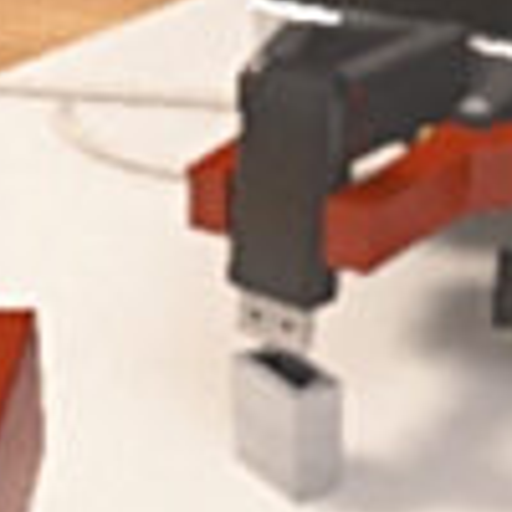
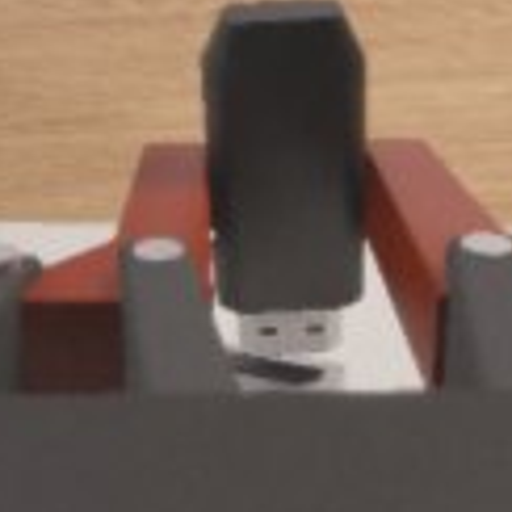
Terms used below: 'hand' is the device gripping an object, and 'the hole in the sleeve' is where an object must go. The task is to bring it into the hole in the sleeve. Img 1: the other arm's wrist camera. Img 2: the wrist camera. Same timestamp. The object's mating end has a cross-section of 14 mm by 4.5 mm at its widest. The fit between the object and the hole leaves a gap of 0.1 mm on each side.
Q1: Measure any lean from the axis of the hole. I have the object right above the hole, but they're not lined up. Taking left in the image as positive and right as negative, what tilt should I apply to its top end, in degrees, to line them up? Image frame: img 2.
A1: -2°

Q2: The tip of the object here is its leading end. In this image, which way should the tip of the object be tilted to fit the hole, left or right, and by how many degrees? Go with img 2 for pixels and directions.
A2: Left, 2 degrees

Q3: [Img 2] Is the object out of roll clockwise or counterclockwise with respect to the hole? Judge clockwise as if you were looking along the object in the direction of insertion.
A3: Counterclockwise

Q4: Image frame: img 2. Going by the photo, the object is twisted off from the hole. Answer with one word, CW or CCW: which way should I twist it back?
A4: CW

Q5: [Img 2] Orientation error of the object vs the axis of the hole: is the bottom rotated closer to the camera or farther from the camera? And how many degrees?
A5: Farther, 7 degrees

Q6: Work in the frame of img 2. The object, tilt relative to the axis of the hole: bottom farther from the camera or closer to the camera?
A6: Farther

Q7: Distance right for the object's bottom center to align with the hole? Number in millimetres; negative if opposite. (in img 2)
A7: -2.9
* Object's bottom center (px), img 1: (276, 339)
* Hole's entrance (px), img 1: (286, 368)
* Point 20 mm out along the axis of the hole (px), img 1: (284, 264)
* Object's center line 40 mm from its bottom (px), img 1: (298, 116)
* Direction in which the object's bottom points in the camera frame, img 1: [-0.08, 0.91, 0.41]
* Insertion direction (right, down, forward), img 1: [0.03, 0.87, 0.48]
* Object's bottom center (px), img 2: (289, 346)
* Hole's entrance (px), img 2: (268, 368)
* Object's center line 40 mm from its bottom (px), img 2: (282, 75)
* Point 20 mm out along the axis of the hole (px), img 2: (269, 238)
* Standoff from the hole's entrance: 4.3 mm
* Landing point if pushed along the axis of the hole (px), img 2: (289, 373)
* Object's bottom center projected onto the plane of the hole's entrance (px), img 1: (276, 361)
